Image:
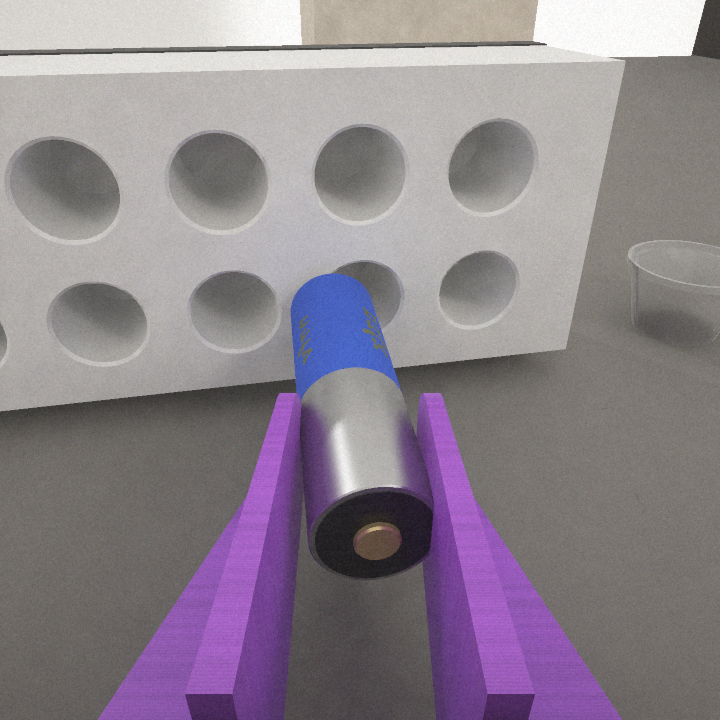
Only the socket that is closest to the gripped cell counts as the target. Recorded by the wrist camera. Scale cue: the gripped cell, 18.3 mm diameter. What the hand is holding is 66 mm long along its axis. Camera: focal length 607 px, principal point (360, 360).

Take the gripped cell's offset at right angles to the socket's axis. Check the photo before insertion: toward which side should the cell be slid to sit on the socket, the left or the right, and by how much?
The right, 7 mm
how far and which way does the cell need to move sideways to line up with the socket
7 mm right
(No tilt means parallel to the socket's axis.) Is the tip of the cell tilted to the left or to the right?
The tip is tilted to the right.
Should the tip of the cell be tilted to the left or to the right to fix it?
The tip should be tilted to the left.
